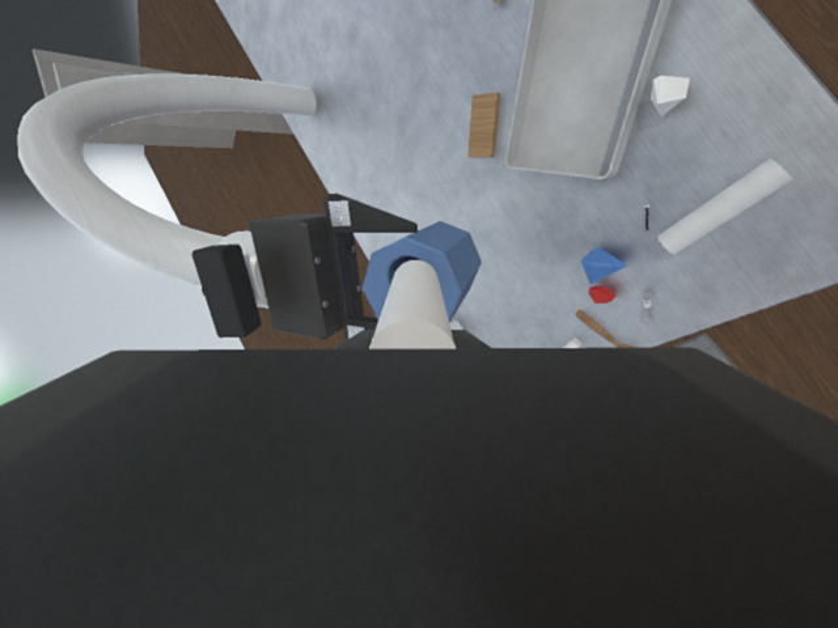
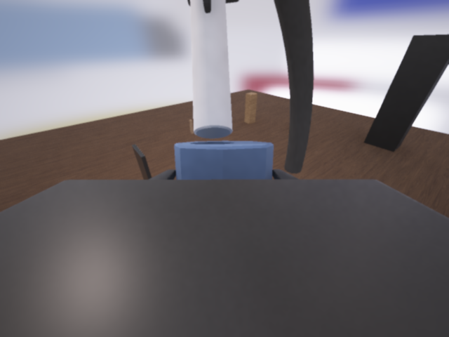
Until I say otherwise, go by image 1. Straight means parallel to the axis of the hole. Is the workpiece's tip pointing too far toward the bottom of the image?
Yes
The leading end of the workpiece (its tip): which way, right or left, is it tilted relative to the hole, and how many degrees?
Left, 18°
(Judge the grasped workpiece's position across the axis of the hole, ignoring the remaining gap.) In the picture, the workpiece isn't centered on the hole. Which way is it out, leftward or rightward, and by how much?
Rightward, 7.2 mm
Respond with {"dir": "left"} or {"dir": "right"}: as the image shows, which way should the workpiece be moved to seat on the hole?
{"dir": "left"}
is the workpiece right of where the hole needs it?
yes
